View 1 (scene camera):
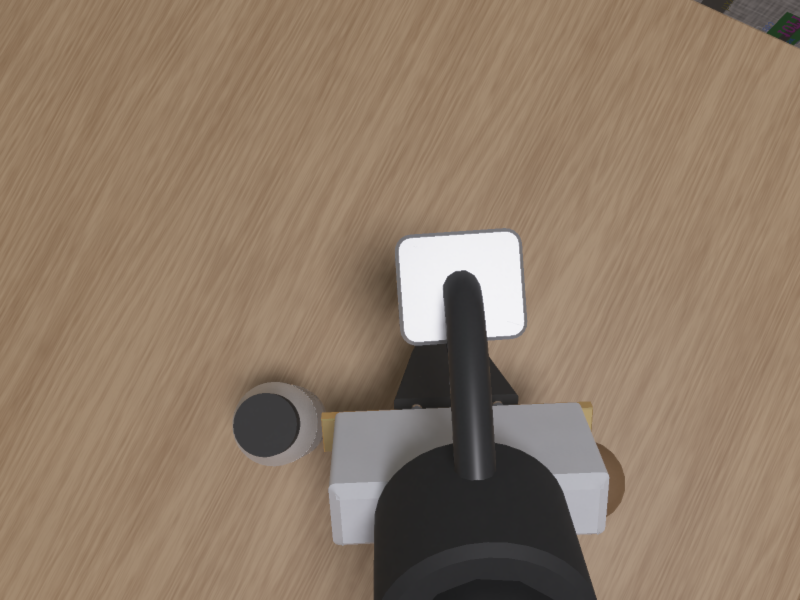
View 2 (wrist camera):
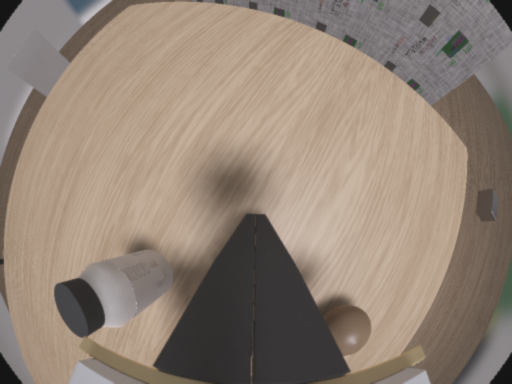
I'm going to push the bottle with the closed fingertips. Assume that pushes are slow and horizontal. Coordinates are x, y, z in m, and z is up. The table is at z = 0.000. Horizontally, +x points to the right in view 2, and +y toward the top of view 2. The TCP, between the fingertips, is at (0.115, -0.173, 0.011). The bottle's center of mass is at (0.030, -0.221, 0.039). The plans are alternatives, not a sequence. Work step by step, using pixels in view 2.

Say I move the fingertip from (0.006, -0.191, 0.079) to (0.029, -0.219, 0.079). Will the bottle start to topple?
Center of mass: (123, 286)
Path: (50, 240) to (79, 303)
The push is 0.079 m up, and the edge of the base is 0.020 m past the center of mass.
Tipping takes table friction over about 0.3, and most tables have more.
Answer: Yes

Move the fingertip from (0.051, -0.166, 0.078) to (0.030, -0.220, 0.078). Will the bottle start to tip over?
Center of mass: (123, 286)
Path: (98, 193) to (81, 304)
The push is 0.078 m up, and the edge of the base is 0.020 m past the center of mass.
Tipping takes table friction over about 0.3, and most tables have more.
Answer: Yes.

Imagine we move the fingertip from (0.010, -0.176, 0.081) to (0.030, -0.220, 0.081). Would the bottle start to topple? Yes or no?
Center of mass: (123, 286)
Path: (49, 213) to (76, 306)
The push is 0.081 m up, and the edge of the base is 0.020 m past the center of mass.
Tipping takes table friction over about 0.2, and most tables have more.
Answer: Yes

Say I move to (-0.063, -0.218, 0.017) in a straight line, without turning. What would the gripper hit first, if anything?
Path of the gripper's tip: (255, 218) to (71, 254)
Height above the table: 0.011 m to 0.017 m
After 0.046 m, a finger hits the bottle at (128, 311).
Answer: The bottle

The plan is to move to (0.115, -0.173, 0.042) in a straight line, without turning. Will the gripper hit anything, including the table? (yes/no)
Path of the gripper's tip: (255, 218) to (255, 218)
Height above the table: 0.011 m to 0.042 m
Nothing is in the way.
Answer: no
